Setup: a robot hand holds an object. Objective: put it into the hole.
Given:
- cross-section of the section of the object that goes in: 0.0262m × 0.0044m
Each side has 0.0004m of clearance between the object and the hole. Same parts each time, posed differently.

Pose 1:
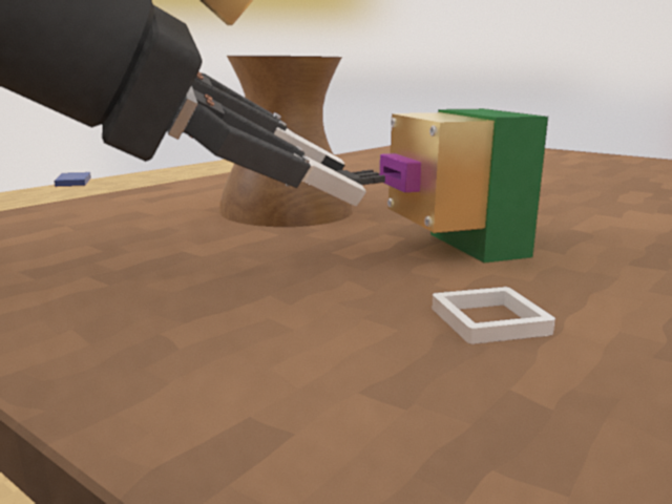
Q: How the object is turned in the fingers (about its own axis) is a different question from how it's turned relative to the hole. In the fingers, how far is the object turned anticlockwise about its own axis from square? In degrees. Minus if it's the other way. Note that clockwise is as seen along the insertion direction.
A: +13.7

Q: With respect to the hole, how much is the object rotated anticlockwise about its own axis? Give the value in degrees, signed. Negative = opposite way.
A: -0.2

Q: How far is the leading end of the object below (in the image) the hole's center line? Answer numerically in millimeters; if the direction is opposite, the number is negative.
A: +1.4
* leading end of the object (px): (378, 175)

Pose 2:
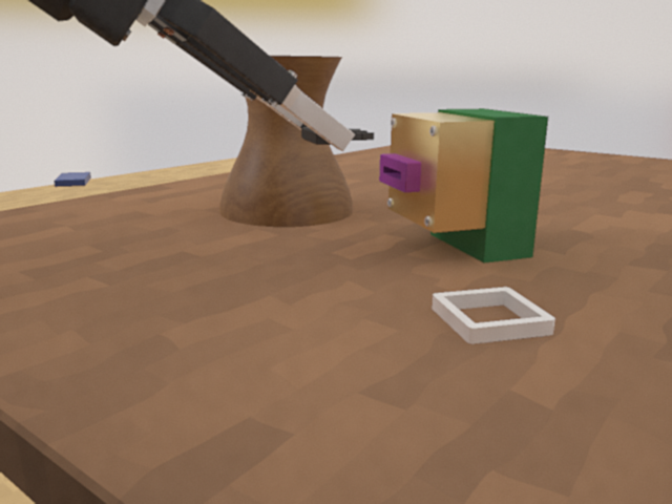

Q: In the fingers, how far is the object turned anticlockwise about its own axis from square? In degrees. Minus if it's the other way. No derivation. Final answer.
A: 0.0

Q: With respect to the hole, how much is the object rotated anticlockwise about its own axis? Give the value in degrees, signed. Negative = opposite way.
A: 0.0

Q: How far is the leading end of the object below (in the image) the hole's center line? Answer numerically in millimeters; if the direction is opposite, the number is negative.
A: -24.1
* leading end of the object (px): (366, 134)

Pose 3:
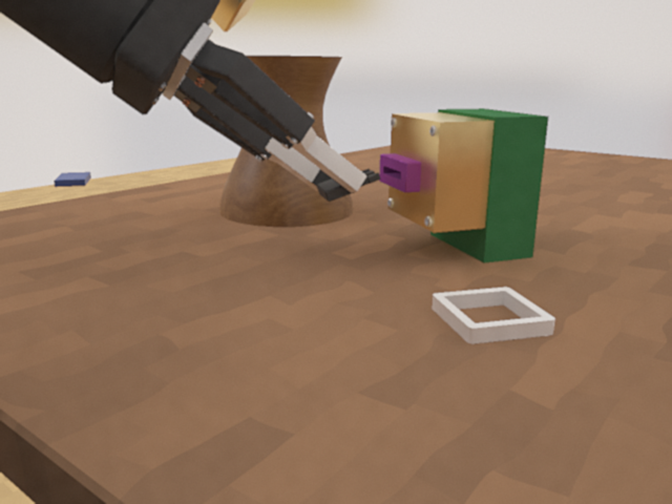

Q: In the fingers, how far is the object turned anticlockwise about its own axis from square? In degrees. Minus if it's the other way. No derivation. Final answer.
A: -9.4

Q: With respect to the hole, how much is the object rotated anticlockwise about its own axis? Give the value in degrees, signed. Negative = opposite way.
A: +3.6

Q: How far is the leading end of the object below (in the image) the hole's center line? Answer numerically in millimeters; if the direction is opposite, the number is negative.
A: 0.0
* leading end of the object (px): (374, 173)

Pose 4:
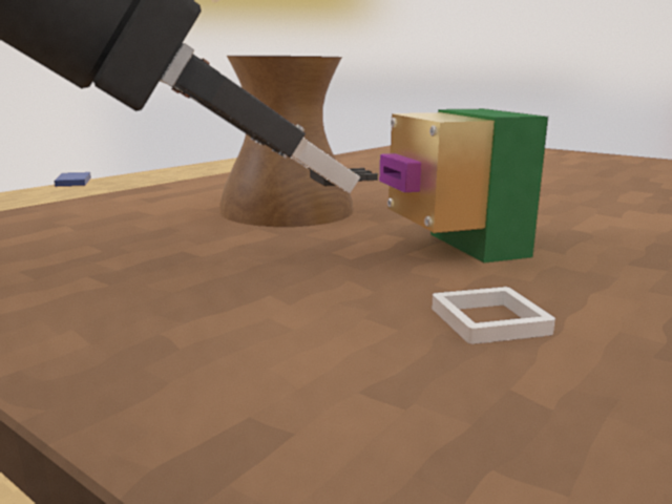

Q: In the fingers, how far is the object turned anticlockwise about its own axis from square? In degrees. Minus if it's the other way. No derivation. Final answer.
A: 0.0

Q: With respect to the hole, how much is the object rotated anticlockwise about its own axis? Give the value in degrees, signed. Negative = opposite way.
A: 0.0

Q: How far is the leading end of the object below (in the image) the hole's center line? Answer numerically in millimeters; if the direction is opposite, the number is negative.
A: 0.0
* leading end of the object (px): (370, 173)

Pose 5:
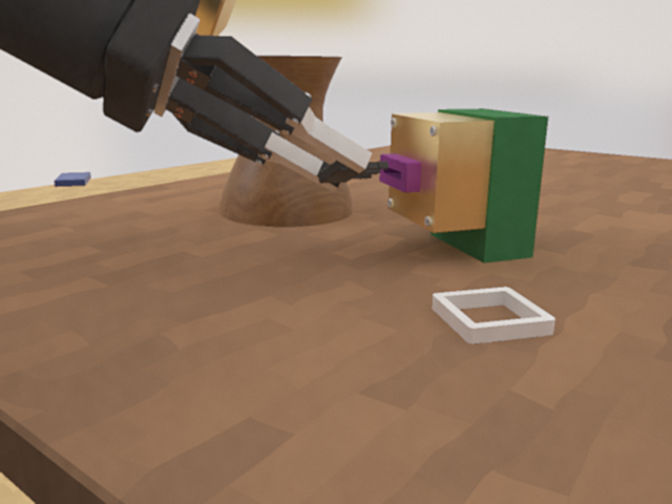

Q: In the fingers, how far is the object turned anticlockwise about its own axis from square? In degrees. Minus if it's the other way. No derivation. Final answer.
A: -0.1

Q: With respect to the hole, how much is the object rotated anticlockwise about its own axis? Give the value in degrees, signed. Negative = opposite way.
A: +25.7

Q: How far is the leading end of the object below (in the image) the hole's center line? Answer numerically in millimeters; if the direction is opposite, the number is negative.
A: -2.0
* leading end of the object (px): (378, 170)

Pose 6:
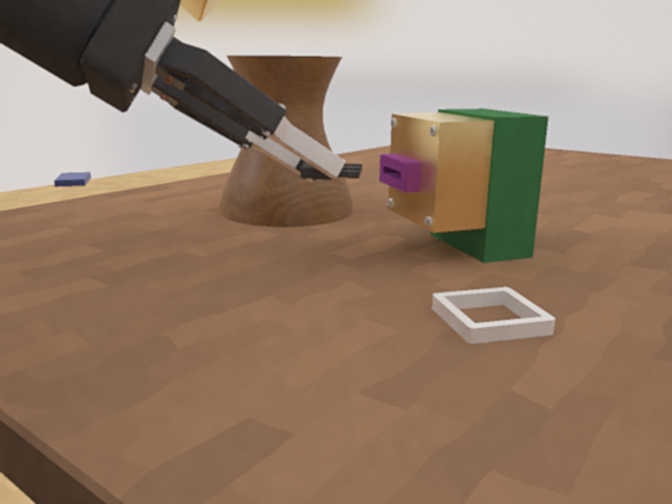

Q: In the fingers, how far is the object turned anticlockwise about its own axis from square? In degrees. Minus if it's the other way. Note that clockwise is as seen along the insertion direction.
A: -17.8

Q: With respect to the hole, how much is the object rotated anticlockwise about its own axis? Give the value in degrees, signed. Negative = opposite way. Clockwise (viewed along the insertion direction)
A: -3.0

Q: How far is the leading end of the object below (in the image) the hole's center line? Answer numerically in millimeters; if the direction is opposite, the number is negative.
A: -2.1
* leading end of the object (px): (360, 170)

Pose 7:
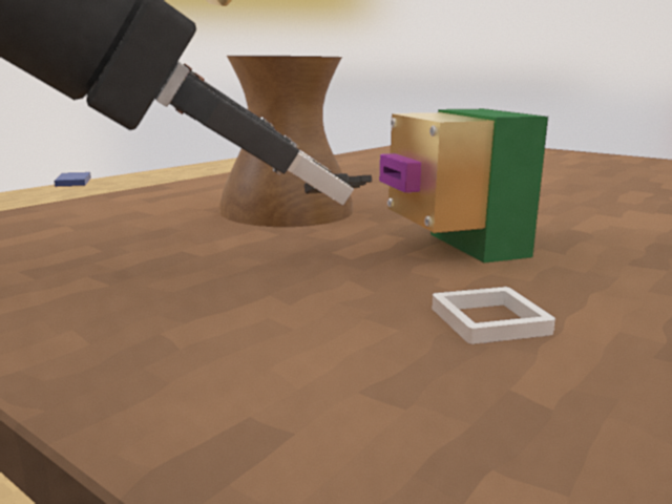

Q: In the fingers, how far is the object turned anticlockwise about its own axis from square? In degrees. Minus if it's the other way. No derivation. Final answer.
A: +25.8

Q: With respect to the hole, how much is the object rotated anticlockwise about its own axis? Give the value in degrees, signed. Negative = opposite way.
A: +20.3

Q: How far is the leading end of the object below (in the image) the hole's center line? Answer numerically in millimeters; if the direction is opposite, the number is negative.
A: +4.6
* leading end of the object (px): (365, 181)

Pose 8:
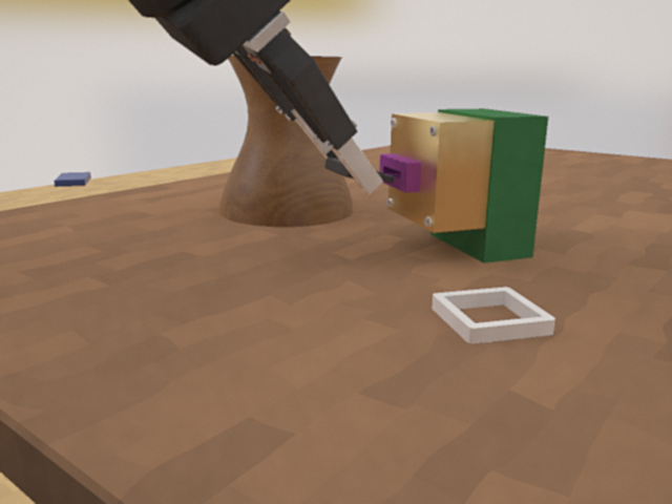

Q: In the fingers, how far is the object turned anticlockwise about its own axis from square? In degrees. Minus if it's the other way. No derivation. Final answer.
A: +8.4

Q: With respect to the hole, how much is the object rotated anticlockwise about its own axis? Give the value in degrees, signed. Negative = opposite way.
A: -1.6

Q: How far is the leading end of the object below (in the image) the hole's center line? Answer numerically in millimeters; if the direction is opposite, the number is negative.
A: +2.0
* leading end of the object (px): (383, 176)
